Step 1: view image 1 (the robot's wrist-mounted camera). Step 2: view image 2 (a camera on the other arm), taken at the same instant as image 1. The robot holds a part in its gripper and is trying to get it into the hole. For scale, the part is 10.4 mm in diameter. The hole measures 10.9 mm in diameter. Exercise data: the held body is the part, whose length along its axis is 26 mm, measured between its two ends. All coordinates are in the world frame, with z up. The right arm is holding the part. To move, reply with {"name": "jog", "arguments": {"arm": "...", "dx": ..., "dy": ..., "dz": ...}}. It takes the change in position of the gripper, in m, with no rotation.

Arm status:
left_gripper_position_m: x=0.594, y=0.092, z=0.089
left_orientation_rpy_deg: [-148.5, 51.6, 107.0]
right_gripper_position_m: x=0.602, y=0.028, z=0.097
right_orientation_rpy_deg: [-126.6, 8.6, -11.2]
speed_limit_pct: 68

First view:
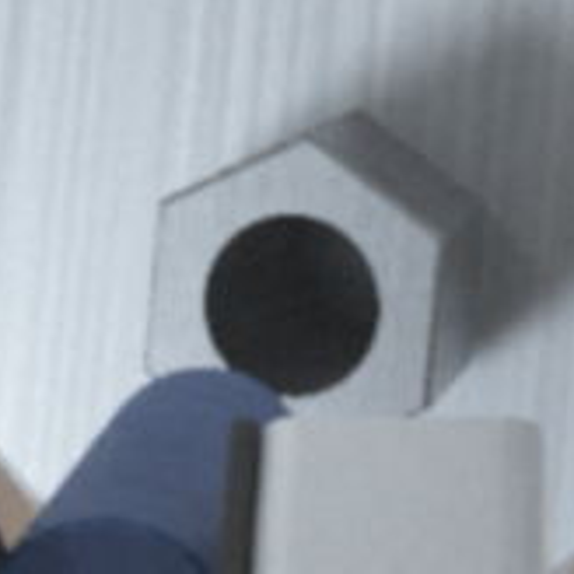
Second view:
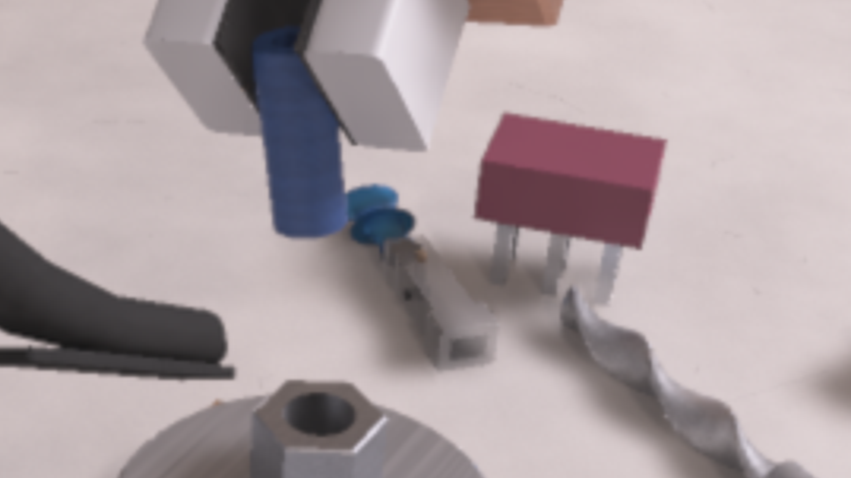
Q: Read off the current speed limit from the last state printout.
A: 68%
